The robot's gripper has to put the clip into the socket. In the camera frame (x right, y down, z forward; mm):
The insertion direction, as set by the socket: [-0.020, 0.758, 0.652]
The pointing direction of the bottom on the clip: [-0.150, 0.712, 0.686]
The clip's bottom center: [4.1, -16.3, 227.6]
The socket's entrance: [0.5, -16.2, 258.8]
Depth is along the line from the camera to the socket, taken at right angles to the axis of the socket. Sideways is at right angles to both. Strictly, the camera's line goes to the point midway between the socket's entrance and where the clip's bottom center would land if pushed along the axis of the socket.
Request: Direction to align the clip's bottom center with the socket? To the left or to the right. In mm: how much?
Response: 4 mm left
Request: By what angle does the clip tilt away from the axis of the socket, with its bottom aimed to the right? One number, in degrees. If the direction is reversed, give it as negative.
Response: -8
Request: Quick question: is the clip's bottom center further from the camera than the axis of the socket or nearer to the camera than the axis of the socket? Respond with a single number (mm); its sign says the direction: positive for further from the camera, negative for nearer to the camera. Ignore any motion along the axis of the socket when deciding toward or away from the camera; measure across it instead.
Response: -23
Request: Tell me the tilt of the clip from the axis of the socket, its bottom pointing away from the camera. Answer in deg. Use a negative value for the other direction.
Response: 3
